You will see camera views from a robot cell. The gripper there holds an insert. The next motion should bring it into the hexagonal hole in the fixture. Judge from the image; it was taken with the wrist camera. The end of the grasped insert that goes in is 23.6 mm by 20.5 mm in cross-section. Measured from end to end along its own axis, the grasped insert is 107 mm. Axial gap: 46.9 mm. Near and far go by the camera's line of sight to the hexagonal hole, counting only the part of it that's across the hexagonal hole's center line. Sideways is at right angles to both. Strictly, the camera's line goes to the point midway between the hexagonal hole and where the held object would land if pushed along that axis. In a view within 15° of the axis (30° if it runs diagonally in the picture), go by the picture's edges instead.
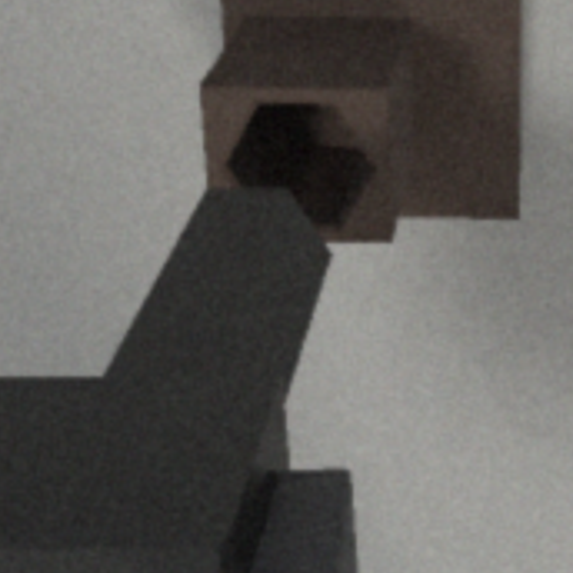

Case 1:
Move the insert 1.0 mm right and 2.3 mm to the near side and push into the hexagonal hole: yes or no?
No. That move goes the wrong way. Shift the insert 1.0 mm right and 2.3 mm to the far side. Then guide it straight in.
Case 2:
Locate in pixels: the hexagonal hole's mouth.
(297, 166)
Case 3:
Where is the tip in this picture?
(253, 252)
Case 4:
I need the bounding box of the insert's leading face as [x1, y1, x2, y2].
[183, 192, 322, 310]
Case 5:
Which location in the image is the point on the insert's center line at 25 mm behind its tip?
(223, 321)
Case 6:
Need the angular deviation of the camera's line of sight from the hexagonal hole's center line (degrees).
20°
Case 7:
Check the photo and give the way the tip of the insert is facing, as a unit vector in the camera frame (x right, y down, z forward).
[-0.02, -0.43, 0.90]
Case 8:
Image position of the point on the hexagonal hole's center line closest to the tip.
(254, 268)
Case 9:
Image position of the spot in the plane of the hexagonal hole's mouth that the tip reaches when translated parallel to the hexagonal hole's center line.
(297, 152)
